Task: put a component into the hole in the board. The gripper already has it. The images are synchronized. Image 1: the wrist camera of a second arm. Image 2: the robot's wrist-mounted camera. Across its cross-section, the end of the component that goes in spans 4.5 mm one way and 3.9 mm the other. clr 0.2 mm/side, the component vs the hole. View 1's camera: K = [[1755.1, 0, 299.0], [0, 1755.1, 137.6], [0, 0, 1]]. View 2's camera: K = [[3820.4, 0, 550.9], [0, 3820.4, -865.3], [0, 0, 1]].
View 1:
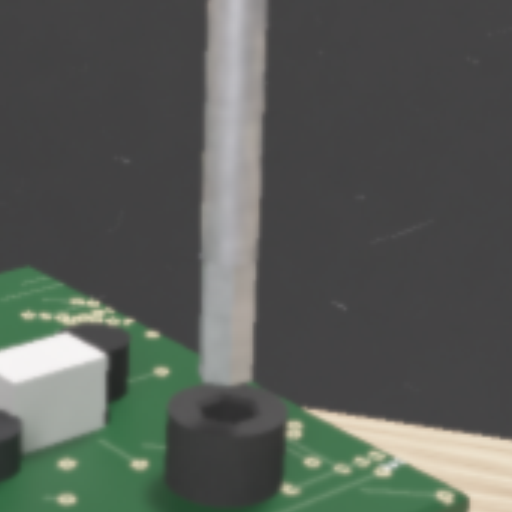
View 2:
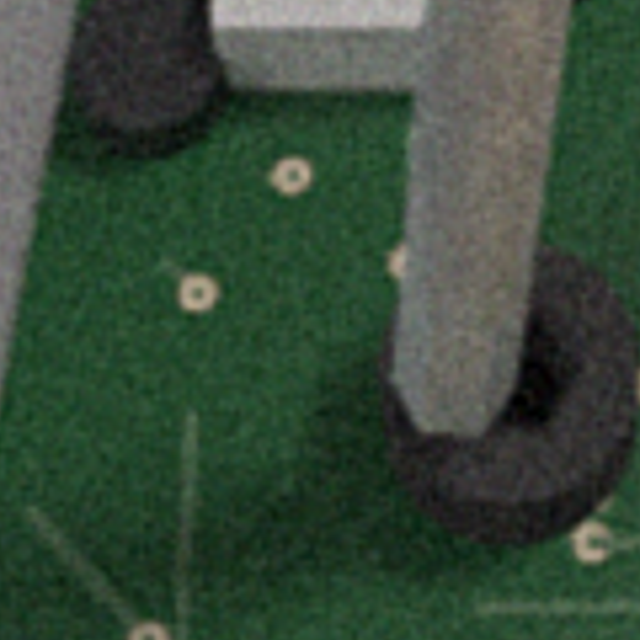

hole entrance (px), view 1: (228, 408)
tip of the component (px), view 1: (225, 379)
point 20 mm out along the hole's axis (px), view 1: (241, 177)
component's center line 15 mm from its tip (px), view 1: (231, 197)
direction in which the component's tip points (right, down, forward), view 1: [-0.04, 0.98, 0.18]
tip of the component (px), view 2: (453, 384)
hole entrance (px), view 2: (510, 367)
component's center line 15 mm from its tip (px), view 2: (473, 210)
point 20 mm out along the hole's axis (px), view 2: (508, 191)
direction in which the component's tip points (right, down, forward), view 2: [-0.06, 0.64, 0.76]
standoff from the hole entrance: 3.8 mm
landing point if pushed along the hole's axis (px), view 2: (454, 413)
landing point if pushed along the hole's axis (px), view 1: (222, 422)
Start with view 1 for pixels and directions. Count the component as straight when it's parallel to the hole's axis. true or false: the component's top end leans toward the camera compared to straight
false
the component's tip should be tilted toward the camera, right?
no
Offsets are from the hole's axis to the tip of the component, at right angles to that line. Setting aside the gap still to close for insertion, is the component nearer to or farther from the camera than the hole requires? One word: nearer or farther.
nearer
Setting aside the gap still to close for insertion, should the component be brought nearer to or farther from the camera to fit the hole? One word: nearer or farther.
farther
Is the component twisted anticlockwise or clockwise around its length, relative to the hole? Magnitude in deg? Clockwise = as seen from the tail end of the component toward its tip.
clockwise, 2 degrees
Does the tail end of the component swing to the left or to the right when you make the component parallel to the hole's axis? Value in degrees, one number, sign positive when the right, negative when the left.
+1
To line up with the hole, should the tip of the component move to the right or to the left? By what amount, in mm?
right, 0.4 mm
